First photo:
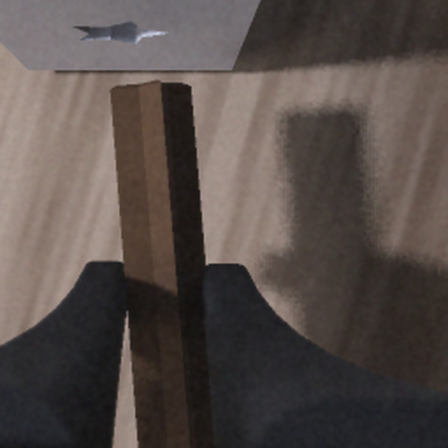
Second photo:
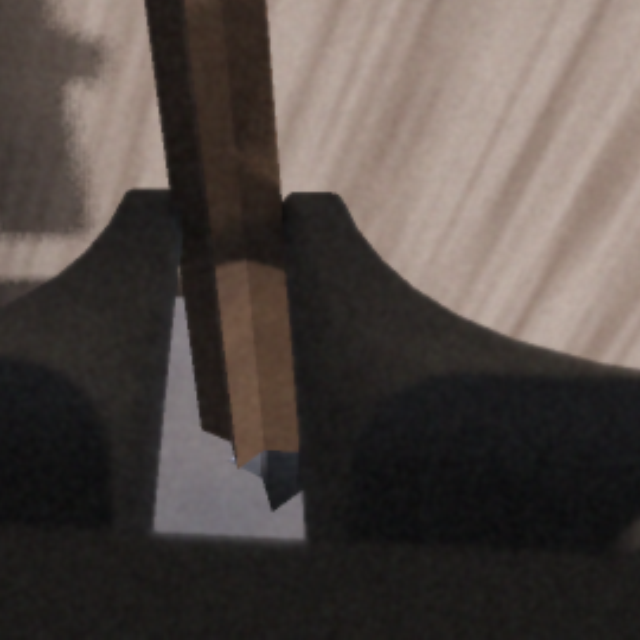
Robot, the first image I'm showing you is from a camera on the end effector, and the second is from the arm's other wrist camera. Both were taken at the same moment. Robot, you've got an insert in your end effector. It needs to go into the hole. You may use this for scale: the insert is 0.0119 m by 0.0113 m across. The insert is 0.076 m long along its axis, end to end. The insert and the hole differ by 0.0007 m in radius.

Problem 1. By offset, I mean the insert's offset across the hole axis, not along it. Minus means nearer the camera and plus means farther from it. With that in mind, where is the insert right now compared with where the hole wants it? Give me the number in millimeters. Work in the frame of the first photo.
-3.2 mm
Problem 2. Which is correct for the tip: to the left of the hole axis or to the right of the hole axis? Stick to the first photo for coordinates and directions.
Right
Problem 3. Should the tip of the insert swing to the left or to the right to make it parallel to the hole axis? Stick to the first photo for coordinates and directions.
Right
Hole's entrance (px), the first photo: (117, 33)
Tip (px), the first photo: (146, 86)
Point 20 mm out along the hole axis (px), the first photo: (115, 169)
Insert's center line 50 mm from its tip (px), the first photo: (175, 442)
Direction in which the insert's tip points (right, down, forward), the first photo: [-0.08, -1.00, 0.05]
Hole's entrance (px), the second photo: (289, 462)
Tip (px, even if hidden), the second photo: (255, 431)
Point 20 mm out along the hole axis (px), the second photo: (295, 338)
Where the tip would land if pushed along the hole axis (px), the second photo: (253, 481)
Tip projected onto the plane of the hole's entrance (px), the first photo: (147, 28)
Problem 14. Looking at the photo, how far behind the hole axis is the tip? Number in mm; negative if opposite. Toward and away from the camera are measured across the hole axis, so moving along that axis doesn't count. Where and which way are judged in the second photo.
-3.2
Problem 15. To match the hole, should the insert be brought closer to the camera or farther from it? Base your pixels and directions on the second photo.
Farther
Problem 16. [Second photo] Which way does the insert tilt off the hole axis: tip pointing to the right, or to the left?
Right
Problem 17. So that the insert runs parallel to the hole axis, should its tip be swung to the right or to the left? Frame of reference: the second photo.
Left
